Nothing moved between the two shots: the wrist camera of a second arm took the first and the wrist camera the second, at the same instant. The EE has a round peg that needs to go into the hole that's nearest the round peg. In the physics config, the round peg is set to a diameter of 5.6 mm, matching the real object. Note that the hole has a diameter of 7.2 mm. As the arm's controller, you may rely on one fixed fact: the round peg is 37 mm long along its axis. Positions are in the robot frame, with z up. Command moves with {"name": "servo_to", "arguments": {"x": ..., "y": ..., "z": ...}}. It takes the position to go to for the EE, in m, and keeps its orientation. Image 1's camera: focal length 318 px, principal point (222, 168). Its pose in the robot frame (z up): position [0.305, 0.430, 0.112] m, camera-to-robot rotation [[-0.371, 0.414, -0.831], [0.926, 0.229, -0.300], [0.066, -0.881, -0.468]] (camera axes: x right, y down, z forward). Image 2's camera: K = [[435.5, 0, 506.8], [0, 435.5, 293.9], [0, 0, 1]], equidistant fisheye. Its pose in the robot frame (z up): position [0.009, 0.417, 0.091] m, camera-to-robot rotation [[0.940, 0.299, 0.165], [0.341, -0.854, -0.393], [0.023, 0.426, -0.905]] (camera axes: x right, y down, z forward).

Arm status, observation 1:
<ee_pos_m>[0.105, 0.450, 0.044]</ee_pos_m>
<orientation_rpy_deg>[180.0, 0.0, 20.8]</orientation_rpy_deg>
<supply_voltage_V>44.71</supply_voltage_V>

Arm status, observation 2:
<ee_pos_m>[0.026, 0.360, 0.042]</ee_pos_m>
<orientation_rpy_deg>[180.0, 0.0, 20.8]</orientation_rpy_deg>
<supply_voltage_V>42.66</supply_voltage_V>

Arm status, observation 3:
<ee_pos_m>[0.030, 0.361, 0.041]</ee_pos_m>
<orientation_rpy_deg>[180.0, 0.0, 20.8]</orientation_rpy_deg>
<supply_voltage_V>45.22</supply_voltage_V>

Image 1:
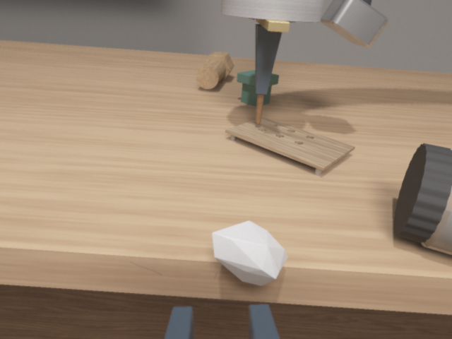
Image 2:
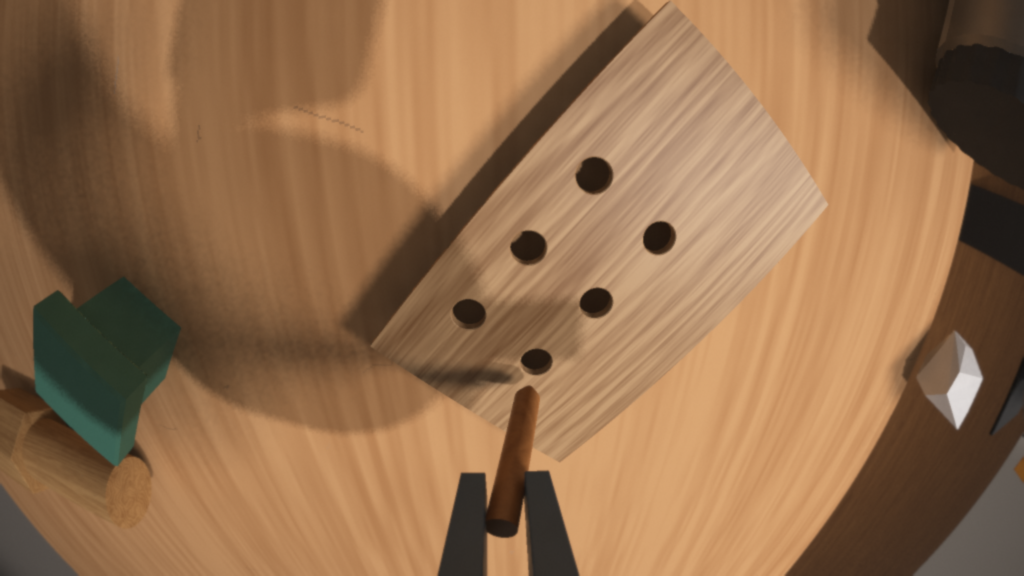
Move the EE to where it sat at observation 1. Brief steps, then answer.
Now at [0.030, 0.361, 0.041]
Move by [0.075, 0.089, 0.003]
x: 0.030 + 0.075 = 0.105
y: 0.361 + 0.089 = 0.450
z: 0.041 + 0.003 = 0.044
=> {"name": "servo_to", "arguments": {"x": 0.105, "y": 0.450, "z": 0.044}}
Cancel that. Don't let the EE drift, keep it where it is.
{"name": "servo_to", "arguments": {"x": 0.030, "y": 0.361, "z": 0.041}}
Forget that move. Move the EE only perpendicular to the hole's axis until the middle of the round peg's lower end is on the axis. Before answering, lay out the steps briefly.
Now at [0.030, 0.361, 0.041]
Move by [0.000, 0.005, 0.000]
x: 0.030 + 0.000 = 0.030
y: 0.361 + 0.005 = 0.366
z: 0.041 + 0.000 = 0.041
=> {"name": "servo_to", "arguments": {"x": 0.030, "y": 0.366, "z": 0.041}}
